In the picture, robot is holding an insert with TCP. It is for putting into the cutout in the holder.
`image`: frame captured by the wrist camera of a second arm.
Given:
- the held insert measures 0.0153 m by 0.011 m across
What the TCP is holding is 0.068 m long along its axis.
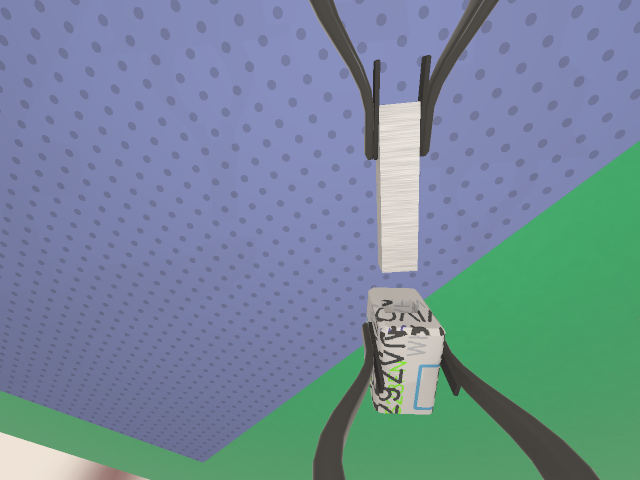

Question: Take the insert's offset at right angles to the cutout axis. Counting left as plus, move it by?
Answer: -2.9 mm
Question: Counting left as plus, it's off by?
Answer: 2.9 mm
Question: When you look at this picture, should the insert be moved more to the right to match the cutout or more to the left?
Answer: right
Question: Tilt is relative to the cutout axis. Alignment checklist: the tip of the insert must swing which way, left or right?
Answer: left
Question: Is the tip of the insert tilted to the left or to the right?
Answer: The tip is tilted to the right.
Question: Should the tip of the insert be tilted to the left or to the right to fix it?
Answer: The tip should be tilted to the left.
